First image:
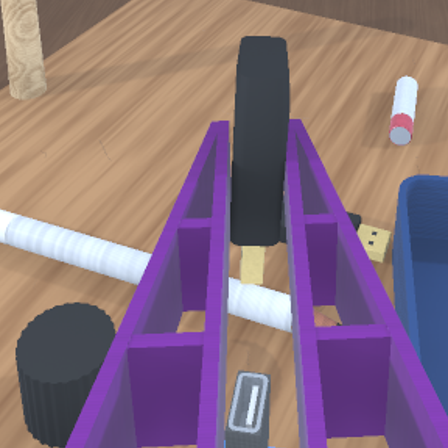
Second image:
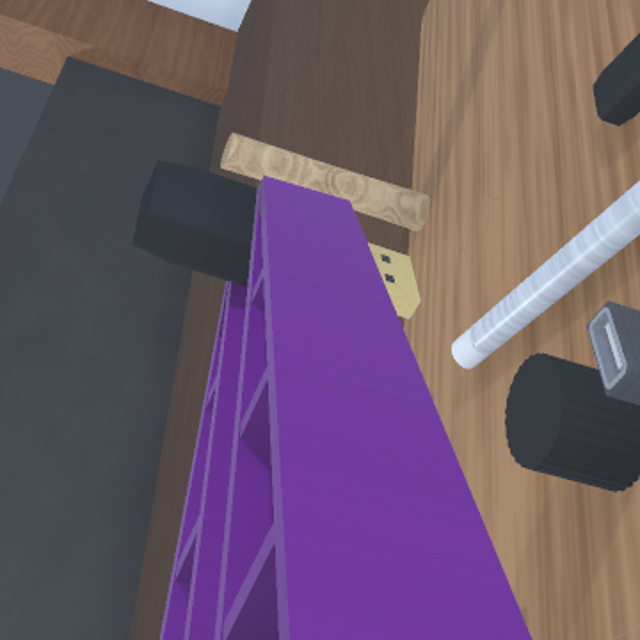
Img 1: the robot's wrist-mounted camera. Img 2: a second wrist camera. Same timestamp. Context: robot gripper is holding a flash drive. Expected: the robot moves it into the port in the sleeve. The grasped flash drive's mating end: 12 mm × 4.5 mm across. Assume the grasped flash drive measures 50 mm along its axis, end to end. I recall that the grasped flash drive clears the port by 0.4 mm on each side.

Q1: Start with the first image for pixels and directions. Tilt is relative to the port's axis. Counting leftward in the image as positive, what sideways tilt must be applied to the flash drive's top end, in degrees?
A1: 2°

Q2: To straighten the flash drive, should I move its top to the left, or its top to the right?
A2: Top to the left

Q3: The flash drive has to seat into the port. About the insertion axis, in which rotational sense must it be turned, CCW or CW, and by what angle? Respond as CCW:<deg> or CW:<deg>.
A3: CW:10

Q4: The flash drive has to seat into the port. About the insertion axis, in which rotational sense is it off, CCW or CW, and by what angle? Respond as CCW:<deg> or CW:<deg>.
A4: CCW:10

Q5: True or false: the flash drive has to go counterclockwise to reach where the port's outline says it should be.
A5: False.
